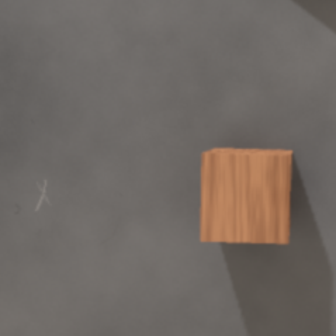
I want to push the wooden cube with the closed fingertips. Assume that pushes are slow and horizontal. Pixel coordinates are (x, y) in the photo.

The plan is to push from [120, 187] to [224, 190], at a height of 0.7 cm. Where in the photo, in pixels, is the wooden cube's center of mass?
[249, 192]

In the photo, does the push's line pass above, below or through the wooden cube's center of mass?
Through it

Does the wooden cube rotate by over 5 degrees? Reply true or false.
false
